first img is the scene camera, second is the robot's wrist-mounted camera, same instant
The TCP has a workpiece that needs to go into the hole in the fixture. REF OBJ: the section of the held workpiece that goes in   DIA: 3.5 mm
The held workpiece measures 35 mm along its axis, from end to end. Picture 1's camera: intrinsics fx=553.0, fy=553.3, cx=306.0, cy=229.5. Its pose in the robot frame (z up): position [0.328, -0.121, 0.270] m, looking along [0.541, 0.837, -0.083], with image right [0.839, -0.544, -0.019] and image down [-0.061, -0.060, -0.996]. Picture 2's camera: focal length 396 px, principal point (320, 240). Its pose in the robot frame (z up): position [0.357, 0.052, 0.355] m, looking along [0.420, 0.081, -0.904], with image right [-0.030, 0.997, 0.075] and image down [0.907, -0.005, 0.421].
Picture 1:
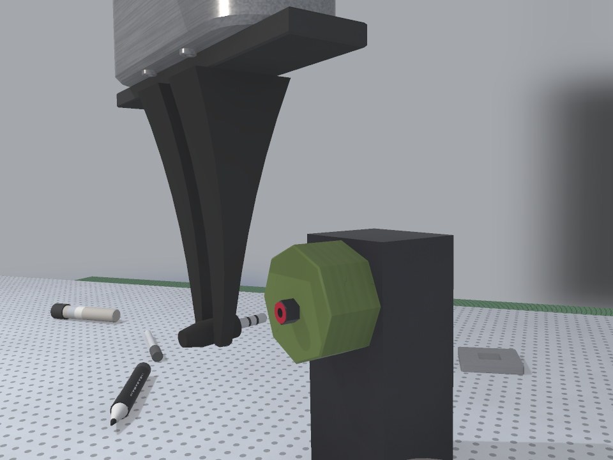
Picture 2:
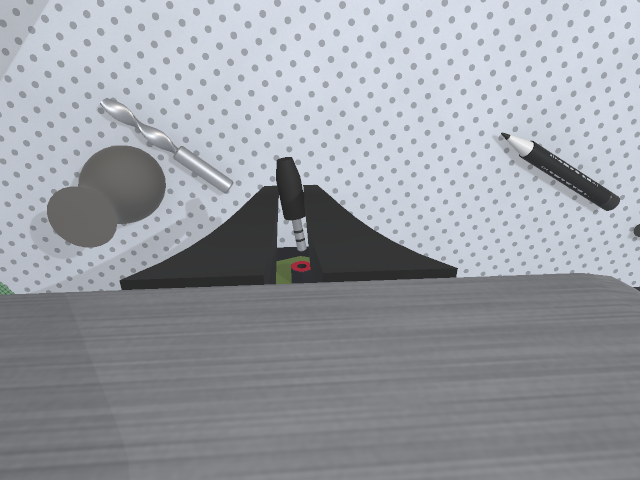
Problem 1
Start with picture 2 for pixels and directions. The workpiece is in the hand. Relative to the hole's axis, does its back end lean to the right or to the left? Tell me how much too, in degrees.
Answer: 9 degrees left
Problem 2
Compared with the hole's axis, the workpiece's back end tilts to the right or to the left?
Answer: left
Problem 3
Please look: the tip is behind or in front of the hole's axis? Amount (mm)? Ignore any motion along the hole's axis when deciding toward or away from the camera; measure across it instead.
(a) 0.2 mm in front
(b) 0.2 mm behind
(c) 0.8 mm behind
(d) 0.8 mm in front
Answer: c
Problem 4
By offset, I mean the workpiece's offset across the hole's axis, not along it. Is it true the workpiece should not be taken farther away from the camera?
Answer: Yes
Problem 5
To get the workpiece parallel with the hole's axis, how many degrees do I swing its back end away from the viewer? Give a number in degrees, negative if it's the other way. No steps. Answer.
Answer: -1
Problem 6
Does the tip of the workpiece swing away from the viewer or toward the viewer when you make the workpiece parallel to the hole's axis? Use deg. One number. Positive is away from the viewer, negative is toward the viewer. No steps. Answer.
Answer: +1
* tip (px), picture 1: (264, 317)
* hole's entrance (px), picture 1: (280, 312)
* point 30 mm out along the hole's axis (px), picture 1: (206, 325)
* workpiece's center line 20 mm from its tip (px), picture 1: (220, 329)
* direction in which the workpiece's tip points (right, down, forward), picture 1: [0.72, -0.10, 0.68]
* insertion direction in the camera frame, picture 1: [0.82, -0.06, 0.56]
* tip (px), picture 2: (302, 249)
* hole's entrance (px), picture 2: (301, 266)
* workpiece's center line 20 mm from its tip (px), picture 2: (292, 200)
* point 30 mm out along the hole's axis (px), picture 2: (300, 191)
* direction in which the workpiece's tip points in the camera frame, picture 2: [0.16, 0.90, 0.40]
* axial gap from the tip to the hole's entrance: 6.5 mm
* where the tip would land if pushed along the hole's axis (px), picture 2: (302, 265)
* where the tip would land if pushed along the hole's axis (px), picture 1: (279, 314)
